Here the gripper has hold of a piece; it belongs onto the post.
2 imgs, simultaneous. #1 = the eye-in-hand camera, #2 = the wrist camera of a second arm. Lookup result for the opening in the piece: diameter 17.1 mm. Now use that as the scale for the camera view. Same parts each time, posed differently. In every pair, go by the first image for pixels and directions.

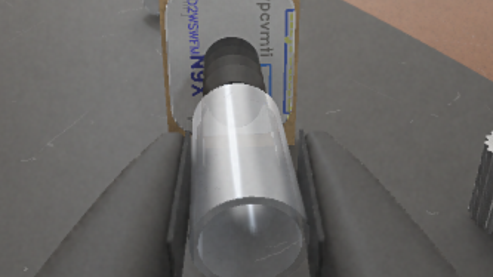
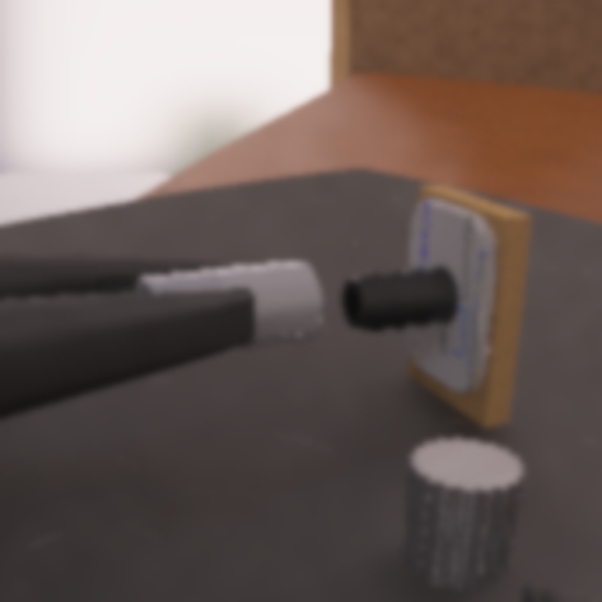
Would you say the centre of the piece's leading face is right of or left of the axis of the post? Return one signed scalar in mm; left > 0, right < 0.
0.2

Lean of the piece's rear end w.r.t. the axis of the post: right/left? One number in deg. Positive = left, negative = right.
0
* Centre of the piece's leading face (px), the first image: (236, 123)

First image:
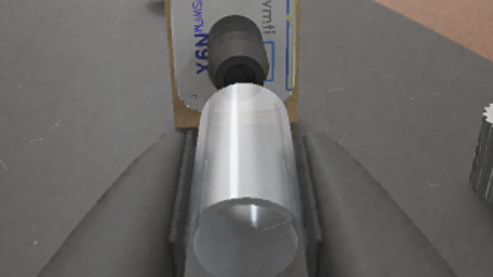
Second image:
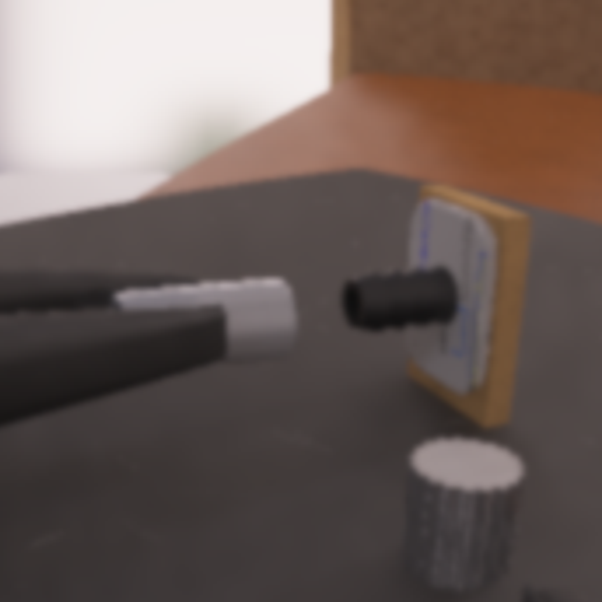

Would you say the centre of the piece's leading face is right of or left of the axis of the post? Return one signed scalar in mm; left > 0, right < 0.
0.2

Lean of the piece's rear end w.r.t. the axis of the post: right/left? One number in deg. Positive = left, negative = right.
3
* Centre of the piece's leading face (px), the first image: (244, 123)

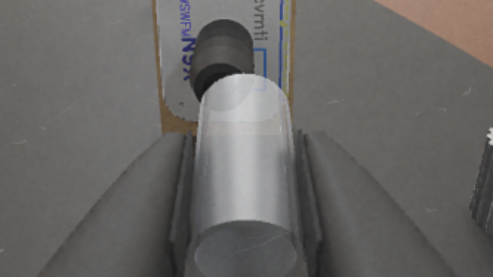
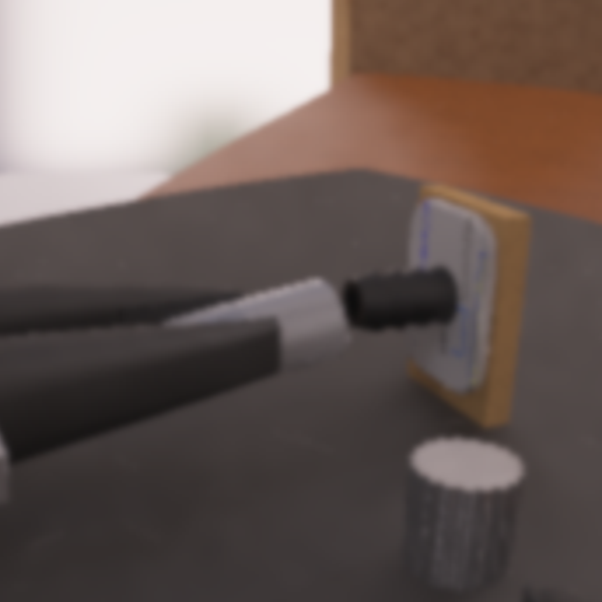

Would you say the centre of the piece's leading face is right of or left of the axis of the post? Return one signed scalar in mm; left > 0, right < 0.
-5.7

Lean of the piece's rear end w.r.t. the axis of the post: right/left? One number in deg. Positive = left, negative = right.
0
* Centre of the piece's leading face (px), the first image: (244, 110)

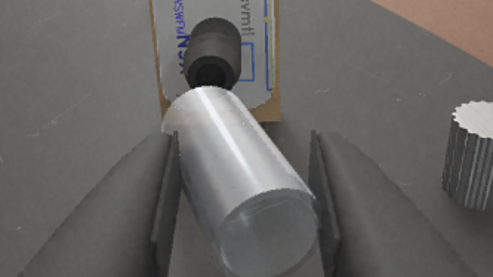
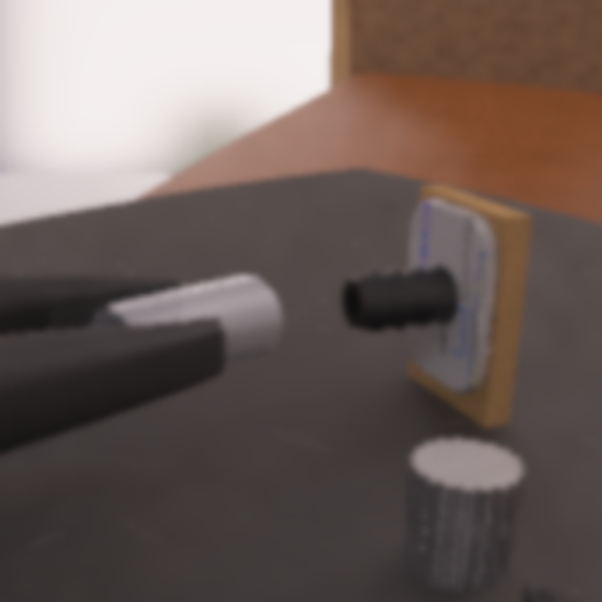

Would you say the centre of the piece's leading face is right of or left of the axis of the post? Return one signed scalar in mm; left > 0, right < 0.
0.0

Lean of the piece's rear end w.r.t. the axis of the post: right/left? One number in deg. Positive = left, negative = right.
-18
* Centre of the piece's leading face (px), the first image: (204, 126)

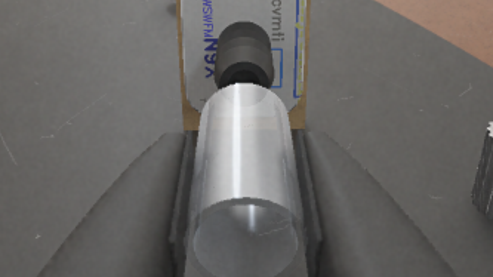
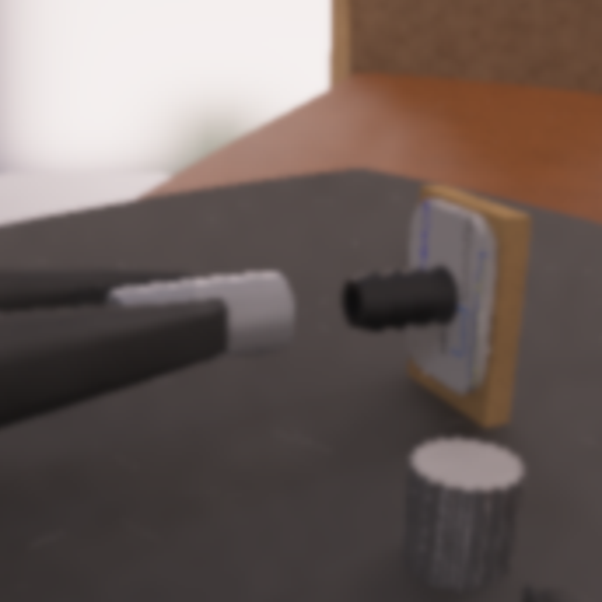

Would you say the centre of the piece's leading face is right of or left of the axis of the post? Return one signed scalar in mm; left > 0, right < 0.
0.0

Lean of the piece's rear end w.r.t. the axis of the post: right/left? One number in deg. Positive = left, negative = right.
0
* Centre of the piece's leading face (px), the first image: (244, 123)
